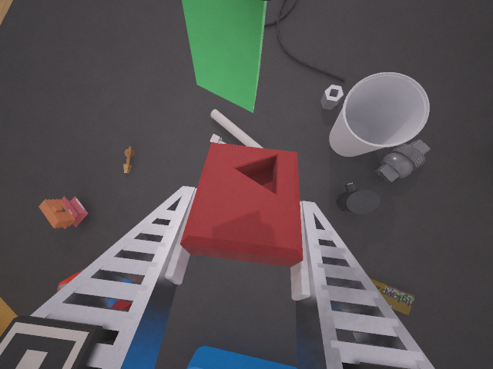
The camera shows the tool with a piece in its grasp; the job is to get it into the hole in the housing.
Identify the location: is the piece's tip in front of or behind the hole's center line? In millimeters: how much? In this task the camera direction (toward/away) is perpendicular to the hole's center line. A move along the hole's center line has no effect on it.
In front, 2.6 mm
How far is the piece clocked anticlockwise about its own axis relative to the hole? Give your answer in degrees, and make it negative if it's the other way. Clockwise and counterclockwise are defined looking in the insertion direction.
0
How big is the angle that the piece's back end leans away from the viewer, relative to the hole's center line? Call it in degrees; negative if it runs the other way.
0
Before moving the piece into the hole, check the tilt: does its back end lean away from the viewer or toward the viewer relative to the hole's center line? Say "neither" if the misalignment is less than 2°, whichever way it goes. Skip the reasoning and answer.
neither
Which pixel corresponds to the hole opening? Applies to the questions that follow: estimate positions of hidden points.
[262, 171]
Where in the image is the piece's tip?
[236, 89]
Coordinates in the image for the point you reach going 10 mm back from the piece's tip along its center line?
[236, 28]
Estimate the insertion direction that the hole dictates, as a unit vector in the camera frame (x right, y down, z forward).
[-0.05, 0.54, 0.84]
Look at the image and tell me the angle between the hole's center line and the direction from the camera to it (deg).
38°
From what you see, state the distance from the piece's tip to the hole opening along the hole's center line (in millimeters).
30.5 mm
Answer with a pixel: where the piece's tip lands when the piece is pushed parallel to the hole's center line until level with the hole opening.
[236, 174]
